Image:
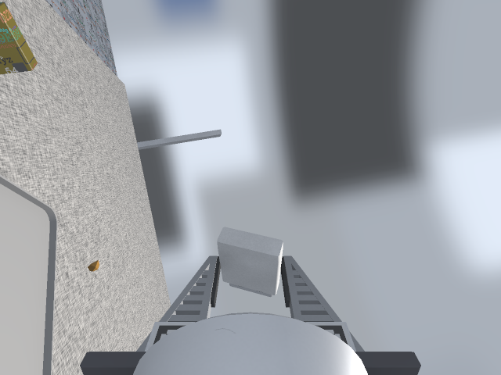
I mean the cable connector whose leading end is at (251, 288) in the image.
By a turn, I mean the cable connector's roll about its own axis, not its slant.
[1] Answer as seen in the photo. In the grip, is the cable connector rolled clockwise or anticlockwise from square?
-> clockwise
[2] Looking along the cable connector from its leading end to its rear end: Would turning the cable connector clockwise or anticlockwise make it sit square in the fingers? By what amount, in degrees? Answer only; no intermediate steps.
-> 17 degrees clockwise
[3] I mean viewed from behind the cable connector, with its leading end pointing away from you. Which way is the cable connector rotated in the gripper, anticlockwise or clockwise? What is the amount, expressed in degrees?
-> 17 degrees clockwise
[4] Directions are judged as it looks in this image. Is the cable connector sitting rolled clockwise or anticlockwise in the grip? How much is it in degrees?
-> 17 degrees clockwise
